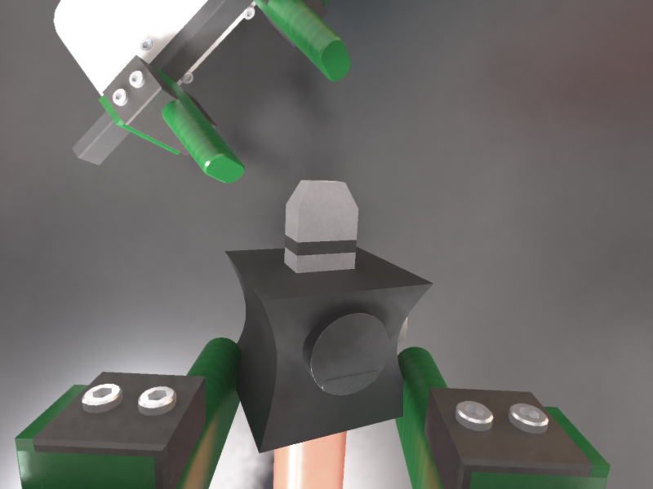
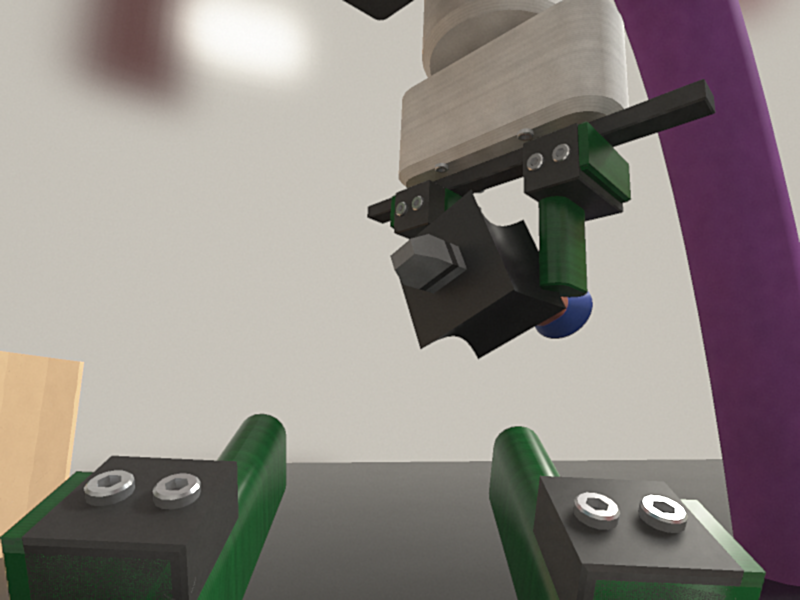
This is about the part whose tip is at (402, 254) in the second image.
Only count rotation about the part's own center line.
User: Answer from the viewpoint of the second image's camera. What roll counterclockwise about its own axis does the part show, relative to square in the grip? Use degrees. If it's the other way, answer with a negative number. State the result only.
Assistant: 23.8

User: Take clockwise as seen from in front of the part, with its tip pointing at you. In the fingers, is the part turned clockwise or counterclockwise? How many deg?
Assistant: counterclockwise, 23.8 degrees
